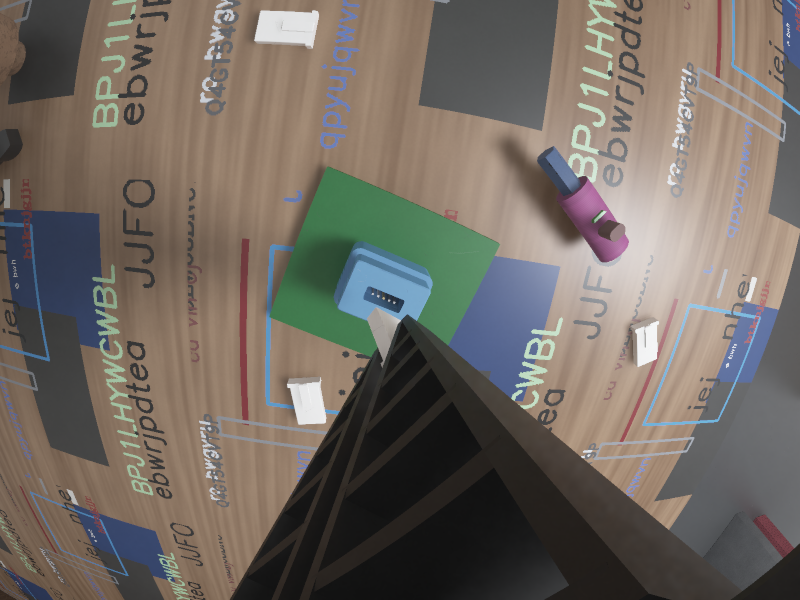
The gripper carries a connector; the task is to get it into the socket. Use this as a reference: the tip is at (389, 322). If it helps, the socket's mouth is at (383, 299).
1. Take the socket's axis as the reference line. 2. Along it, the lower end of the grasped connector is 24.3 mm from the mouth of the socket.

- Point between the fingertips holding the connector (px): (401, 341)
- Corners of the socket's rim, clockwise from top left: (368, 285), (405, 300), (398, 313), (362, 298)
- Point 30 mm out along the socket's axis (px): (386, 336)
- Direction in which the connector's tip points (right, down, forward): [-0.27, -0.49, 0.83]
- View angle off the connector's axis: 36.2°
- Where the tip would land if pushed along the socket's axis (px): (386, 294)
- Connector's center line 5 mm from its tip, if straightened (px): (389, 329)
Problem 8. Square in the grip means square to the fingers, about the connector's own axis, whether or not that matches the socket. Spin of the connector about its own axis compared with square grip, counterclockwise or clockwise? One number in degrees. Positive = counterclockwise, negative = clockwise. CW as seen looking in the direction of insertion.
-0.3
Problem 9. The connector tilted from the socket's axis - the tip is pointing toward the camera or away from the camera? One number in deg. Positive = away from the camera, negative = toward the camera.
-12.2
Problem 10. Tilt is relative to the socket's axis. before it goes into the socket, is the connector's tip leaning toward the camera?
yes
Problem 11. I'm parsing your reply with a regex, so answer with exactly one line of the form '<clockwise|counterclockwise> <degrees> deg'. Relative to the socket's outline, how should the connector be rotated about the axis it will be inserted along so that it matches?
counterclockwise 12.6 deg
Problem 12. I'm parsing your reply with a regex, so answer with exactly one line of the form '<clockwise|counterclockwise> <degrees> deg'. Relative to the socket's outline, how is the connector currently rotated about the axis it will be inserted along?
clockwise 12.6 deg
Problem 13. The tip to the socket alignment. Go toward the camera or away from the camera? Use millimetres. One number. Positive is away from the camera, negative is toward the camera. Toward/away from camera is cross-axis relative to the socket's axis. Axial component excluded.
1.7
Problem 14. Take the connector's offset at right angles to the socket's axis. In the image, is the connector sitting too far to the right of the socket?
Yes
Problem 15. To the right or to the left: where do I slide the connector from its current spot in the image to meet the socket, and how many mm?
To the left, 1.0 mm
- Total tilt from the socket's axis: 16.6°
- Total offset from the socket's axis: 2.0 mm
